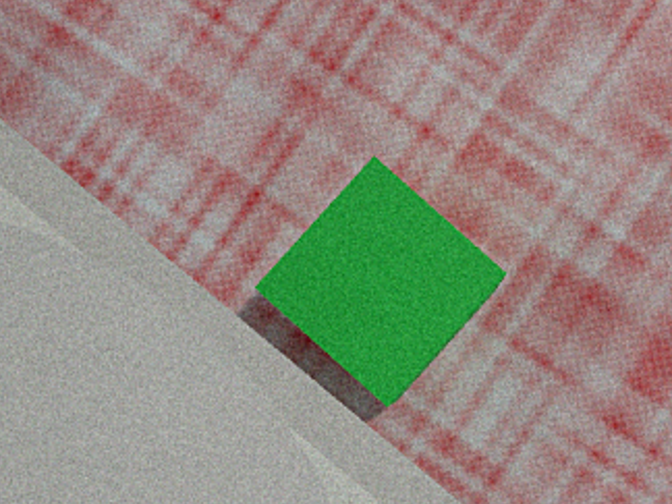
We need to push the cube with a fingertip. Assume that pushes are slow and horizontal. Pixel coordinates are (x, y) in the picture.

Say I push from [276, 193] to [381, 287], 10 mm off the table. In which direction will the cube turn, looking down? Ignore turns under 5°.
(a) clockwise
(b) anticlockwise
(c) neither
c
